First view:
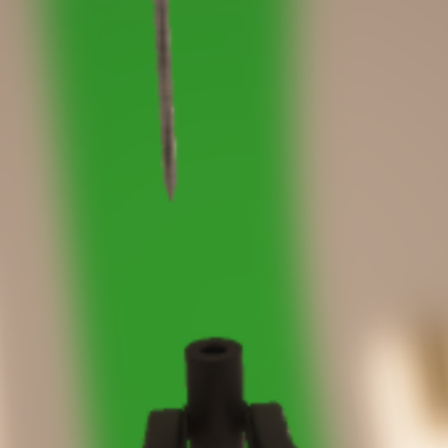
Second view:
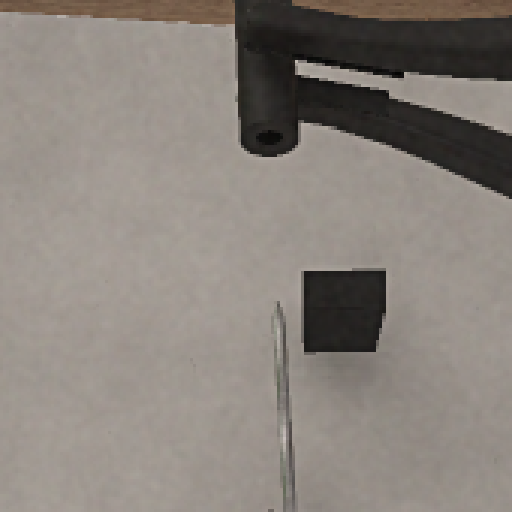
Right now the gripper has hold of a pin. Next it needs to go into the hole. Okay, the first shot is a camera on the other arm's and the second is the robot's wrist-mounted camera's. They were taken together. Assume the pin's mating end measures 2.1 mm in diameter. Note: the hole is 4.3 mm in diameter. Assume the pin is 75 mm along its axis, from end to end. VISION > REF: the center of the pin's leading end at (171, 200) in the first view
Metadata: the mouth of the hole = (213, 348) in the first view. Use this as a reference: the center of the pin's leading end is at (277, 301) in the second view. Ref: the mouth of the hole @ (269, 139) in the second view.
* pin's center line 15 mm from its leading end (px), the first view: (166, 102)
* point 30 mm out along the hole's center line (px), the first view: (207, 174)
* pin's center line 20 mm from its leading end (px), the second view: (284, 417)
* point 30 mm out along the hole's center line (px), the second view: (277, 309)
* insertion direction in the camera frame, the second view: [-0.05, -0.98, 0.21]
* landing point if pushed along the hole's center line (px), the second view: (270, 159)
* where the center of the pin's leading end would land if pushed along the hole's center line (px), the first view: (179, 352)
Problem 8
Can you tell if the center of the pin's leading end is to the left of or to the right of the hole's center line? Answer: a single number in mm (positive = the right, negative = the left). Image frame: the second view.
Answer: 0.0
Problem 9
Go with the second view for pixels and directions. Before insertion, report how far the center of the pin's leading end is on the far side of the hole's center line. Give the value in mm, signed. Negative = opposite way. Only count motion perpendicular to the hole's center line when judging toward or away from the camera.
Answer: 6.0
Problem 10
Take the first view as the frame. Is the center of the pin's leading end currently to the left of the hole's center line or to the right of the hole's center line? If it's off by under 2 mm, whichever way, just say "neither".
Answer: left
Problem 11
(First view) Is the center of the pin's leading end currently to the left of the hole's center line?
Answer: yes
